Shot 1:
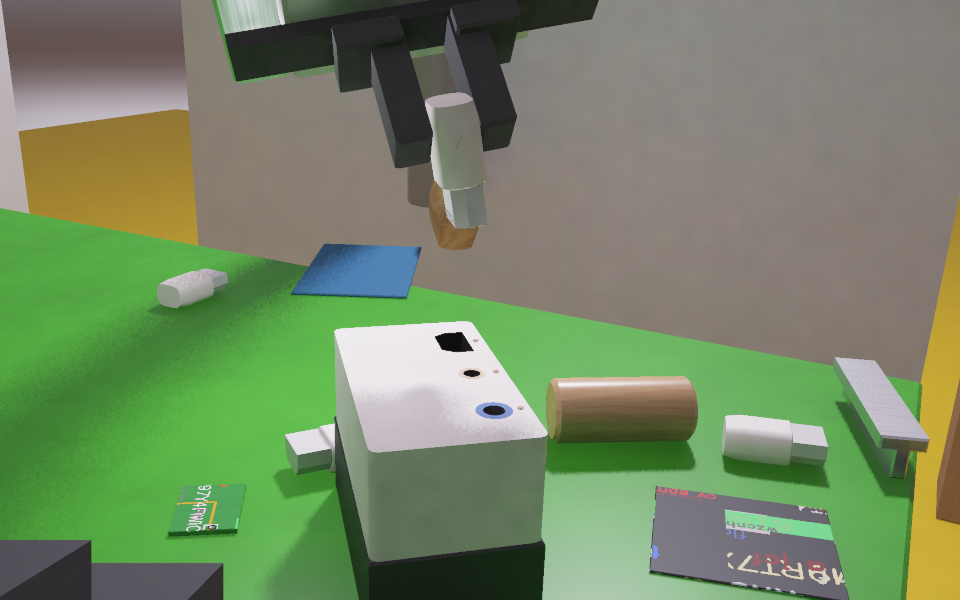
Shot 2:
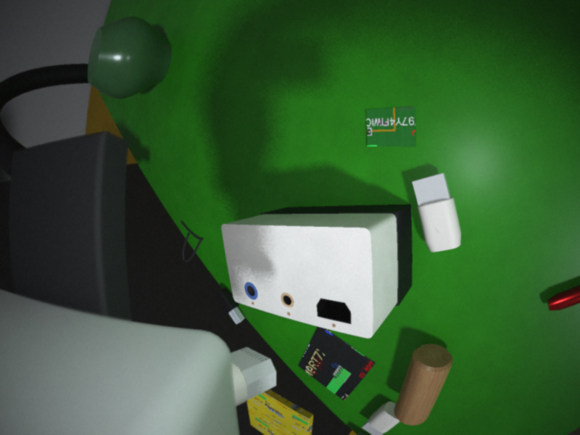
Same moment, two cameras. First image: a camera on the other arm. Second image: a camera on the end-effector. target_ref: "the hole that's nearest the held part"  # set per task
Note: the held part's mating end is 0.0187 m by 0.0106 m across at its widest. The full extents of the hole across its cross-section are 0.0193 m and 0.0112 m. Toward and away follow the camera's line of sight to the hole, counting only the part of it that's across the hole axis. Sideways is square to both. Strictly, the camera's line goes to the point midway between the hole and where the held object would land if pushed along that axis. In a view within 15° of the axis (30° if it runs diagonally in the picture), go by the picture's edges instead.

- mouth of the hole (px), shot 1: (453, 342)
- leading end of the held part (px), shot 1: (465, 219)
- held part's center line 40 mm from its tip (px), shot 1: (449, 104)
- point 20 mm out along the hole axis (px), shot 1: (454, 290)
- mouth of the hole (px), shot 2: (333, 310)
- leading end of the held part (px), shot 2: (259, 364)
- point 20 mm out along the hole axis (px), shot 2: (309, 330)
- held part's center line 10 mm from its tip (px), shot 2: (238, 373)
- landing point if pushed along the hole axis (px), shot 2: (325, 313)
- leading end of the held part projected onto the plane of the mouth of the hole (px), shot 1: (462, 346)

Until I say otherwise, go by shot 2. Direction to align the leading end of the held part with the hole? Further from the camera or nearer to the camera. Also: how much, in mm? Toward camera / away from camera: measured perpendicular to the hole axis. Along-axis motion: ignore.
nearer, 4.9 mm

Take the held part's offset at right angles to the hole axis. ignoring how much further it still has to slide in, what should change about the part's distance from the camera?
make it closer

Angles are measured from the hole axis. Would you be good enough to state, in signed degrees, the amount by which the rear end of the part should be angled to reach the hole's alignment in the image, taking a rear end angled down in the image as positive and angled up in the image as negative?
+10°

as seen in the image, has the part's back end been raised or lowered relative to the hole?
it's been raised.

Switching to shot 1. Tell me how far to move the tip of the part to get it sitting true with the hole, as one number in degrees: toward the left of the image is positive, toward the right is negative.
9°

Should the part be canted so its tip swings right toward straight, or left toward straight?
Left
